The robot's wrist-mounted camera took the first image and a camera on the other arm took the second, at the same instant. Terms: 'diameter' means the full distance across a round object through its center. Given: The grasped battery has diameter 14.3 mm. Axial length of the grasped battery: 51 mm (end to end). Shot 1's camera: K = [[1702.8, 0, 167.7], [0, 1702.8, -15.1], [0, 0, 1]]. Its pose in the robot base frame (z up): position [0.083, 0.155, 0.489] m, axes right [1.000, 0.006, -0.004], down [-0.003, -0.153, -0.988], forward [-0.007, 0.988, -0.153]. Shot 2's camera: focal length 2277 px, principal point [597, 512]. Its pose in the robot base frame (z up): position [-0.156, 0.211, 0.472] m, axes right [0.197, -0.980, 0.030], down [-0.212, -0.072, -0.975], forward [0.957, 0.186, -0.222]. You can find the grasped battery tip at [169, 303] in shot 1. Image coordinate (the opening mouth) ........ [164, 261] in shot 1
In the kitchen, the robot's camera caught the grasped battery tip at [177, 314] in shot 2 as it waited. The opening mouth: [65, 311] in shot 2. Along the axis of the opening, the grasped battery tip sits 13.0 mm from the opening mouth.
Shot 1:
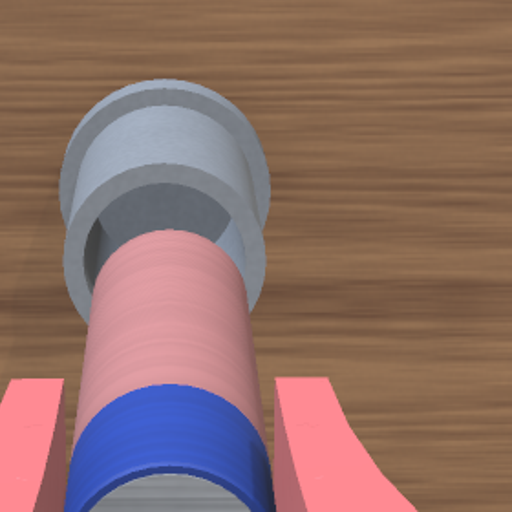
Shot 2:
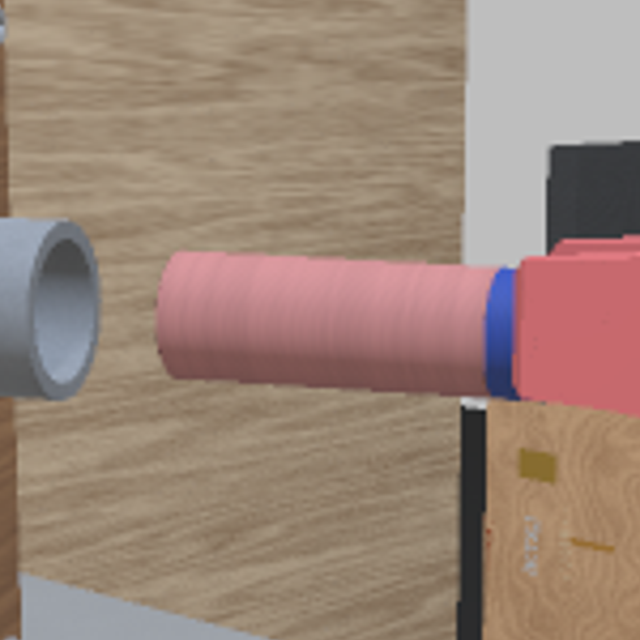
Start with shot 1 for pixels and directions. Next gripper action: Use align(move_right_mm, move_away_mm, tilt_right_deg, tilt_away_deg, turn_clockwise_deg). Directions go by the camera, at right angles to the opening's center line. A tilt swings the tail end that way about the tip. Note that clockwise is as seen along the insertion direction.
align(-0.5, 0.3, 0, 0, 0)
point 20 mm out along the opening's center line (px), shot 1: [164, 332]
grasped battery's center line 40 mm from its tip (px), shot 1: [170, 499]
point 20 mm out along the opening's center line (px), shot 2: [235, 320]
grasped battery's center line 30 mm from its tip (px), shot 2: [437, 329]
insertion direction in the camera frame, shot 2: [-0.98, -0.07, 0.18]
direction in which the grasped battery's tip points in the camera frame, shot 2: [-0.98, -0.07, 0.18]
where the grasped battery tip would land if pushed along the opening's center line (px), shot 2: [67, 308]
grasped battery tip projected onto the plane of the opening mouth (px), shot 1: [169, 259]

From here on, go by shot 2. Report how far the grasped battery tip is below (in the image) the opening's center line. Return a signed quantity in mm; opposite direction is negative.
-0.3

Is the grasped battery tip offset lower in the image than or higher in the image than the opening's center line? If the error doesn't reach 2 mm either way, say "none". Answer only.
none
